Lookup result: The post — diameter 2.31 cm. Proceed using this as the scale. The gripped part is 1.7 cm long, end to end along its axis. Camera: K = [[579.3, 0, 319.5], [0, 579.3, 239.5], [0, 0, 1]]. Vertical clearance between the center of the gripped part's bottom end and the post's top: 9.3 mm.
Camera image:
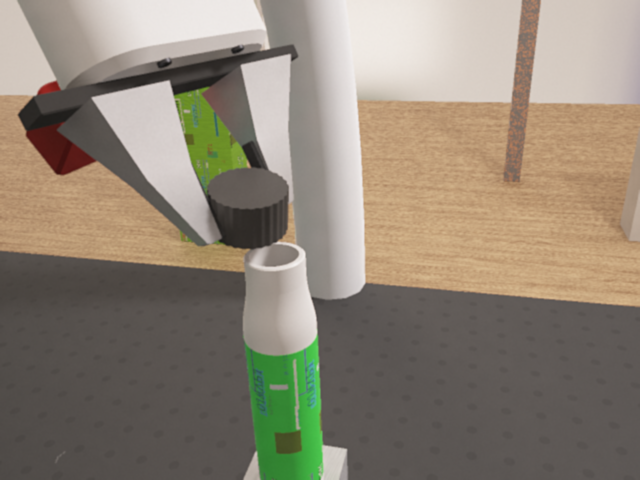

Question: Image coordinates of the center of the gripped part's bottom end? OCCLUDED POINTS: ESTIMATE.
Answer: [249, 226]
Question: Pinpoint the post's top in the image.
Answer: [274, 255]
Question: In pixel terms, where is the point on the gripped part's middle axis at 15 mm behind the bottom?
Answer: [248, 192]
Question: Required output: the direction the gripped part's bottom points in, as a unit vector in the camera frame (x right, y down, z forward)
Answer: [-0.05, 0.81, 0.59]
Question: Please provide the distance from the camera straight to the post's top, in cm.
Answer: 21.8 cm
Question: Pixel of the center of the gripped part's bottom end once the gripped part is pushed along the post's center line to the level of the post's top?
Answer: [251, 248]
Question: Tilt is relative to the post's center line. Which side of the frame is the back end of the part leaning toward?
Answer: Right
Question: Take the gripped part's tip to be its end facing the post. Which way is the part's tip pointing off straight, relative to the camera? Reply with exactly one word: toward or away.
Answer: away
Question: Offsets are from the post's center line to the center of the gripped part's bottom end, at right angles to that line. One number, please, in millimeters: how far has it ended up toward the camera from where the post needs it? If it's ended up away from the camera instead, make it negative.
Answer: -7.5 mm
